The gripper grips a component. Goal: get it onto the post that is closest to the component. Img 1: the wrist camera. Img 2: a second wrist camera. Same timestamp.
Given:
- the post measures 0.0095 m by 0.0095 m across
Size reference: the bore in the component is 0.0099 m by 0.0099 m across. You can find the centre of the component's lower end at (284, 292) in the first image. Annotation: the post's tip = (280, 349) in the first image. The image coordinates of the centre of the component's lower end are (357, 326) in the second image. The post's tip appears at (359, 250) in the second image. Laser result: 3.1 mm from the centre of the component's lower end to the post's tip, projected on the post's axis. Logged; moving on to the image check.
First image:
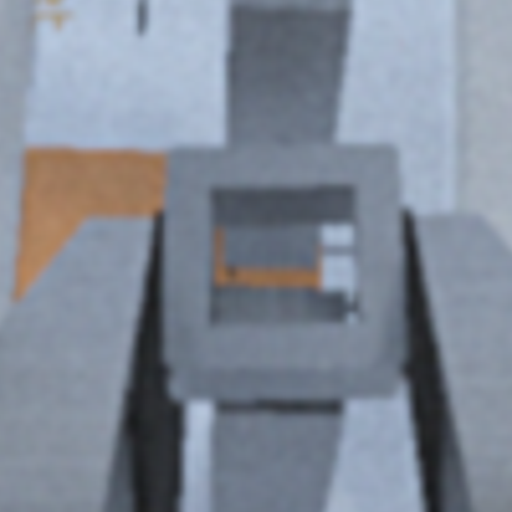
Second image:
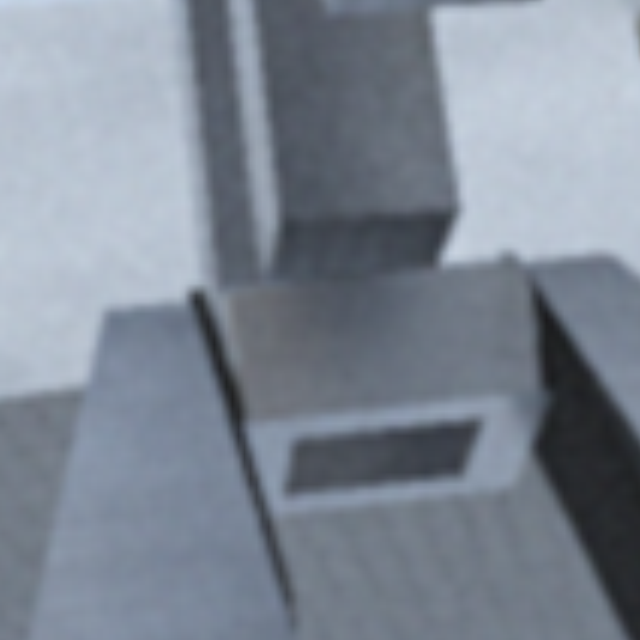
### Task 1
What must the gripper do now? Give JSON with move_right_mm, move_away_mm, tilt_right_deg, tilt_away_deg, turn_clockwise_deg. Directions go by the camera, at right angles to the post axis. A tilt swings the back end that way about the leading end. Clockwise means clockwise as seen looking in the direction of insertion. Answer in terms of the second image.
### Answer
{"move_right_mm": 0.6, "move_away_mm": -3.1, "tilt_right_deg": -2, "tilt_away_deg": 0, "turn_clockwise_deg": 2}

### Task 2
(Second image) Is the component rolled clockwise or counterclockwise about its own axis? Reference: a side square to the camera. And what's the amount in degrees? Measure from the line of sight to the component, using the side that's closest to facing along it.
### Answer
8° clockwise
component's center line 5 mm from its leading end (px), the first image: (284, 267)
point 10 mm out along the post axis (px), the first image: (285, 302)
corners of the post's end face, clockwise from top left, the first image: (216, 284), (348, 289), (346, 415), (211, 411)
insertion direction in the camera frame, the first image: [-0.04, 0.36, 0.93]
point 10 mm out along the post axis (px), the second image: (383, 427)
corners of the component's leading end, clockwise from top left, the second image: (215, 287), (525, 252), (486, 362), (206, 393)
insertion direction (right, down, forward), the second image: [-0.05, -0.91, 0.42]
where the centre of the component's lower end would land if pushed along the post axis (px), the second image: (350, 273)
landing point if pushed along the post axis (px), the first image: (283, 307)

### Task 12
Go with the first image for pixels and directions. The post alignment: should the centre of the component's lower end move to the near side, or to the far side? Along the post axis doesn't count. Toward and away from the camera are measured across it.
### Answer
near side

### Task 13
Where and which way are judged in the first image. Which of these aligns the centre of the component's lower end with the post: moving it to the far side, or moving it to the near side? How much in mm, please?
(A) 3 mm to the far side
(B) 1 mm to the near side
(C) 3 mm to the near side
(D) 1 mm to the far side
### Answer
C
